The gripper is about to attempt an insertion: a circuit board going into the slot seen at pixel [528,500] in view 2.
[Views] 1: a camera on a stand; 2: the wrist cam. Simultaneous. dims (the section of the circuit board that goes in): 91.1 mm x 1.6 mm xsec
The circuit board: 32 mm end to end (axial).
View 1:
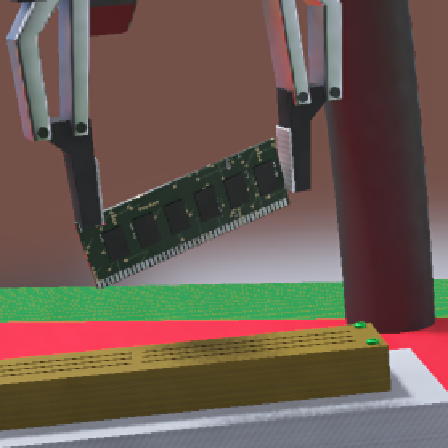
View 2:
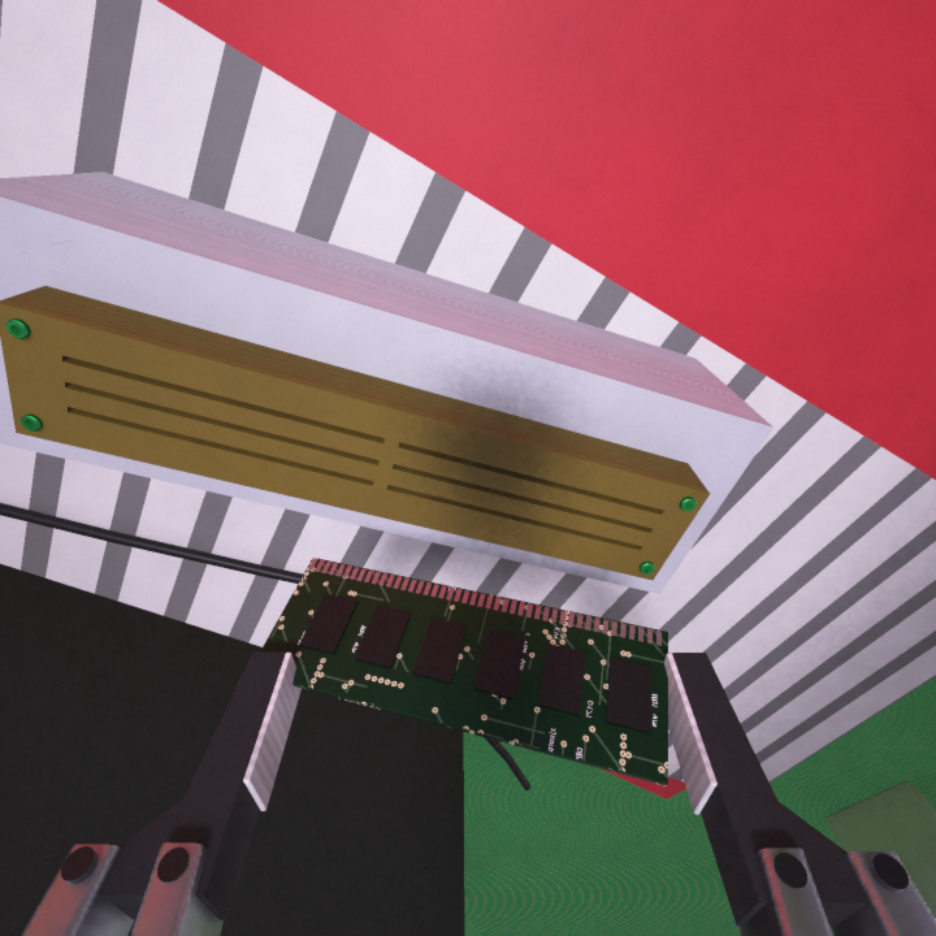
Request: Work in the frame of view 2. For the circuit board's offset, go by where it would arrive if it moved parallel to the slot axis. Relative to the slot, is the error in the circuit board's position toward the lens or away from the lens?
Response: Toward the lens

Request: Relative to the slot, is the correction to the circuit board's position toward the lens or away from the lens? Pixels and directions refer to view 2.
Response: Away from the lens

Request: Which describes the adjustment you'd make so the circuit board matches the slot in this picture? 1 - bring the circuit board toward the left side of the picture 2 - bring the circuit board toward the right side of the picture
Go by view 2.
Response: 2

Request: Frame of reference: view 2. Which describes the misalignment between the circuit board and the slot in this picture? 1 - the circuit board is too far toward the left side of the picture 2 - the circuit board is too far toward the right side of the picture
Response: 1

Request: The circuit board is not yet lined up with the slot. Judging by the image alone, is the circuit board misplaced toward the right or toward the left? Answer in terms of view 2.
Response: Toward the left

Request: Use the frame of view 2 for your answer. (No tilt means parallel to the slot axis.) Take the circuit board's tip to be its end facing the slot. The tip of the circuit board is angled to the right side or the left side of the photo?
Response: It is angled to the right side.

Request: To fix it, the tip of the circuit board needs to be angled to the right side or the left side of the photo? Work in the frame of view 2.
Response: It needs to be angled to the left side.

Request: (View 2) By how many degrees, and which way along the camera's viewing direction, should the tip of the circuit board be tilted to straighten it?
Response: 13° away from the camera

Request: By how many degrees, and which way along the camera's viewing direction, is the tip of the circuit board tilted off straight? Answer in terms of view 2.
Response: 13° toward the camera

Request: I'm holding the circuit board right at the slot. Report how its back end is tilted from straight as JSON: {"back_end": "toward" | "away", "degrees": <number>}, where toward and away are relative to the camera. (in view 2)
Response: {"back_end": "away", "degrees": 13}

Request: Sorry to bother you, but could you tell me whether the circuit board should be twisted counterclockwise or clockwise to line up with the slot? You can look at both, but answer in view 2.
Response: Clockwise

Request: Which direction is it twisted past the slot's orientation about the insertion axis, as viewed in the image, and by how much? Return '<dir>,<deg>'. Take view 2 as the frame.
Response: counterclockwise,18
